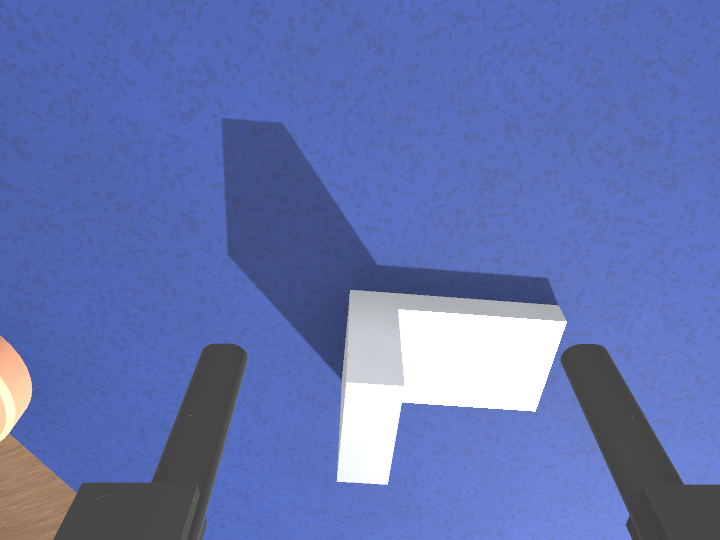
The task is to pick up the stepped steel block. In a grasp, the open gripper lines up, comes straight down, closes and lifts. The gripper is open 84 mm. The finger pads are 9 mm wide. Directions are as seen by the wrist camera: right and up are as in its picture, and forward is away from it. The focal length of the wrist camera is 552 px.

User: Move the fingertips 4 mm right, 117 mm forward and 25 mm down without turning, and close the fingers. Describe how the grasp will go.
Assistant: It's held firmly, and lifts cleanly.

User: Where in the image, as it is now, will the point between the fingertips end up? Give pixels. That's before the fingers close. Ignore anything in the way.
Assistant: (392, 369)
